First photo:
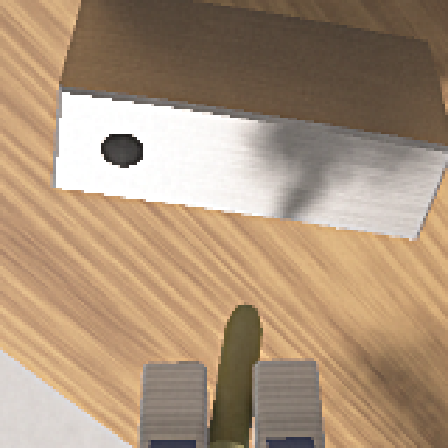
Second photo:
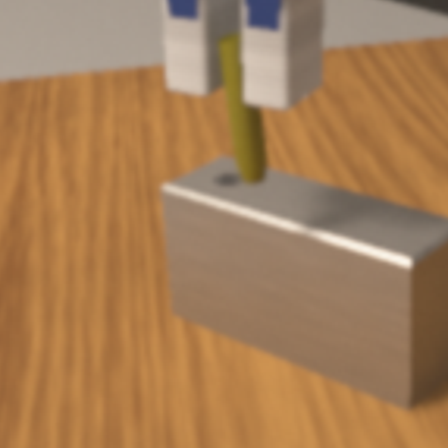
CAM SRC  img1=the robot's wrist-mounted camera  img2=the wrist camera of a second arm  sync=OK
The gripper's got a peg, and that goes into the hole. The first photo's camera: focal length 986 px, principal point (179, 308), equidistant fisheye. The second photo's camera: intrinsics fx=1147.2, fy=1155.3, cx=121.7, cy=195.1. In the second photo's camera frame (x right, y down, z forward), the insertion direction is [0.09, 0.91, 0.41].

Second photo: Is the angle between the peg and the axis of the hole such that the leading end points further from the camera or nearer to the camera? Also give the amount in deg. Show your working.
Leading end at (254, 180)
20 mm back along its center line: (240, 83)
If it were straight, that would be at (249, 83)
The difference has a component of 1.4 px further from the camera
At about 1.74 px/mm, that's 1.4 / 1.74 = 0.8 mm
Its back end leans asin(0.8 / 20) = 2° that way, so its leading end points nearer to the camera
Answer: nearer, 2°

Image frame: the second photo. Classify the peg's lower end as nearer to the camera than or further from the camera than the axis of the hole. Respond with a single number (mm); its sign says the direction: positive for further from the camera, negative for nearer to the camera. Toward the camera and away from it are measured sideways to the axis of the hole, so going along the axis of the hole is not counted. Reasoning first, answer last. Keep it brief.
The second photo: leading end at (254, 180), hole at (229, 179)
The first photo: leading end at (246, 312), hole at (122, 150)
Let g be the gap along the axis, d the offset away from the second photo's camera, and s the offset to the right in the second photo
s ≈ 5.2 mm
In the second photo it looks -0.5 mm out along the axis: 0.92 g + 0.4 d = -0.5
In the first photo it looks 23.8 mm out along the axis: 0.63 g - 0.58 d - 0.53 s = 23.8
Solving: g = 13.2 mm, d = -31.5 mm
Answer: -31.5
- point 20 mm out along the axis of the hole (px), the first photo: (109, 232)
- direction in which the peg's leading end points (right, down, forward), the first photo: [0.14, -0.73, 0.66]
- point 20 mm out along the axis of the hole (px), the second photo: (224, 95)
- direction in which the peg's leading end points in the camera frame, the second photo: [0.17, 0.92, 0.36]
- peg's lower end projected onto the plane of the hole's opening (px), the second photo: (257, 241)
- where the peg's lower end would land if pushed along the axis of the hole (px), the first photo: (246, 257)

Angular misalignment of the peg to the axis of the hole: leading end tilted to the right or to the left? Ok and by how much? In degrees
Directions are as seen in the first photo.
right, 5°

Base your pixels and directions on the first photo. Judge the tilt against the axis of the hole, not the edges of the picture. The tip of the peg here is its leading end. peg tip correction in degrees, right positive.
-5

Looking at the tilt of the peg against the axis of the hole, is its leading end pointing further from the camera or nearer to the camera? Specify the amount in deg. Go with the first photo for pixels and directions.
nearer, 1°
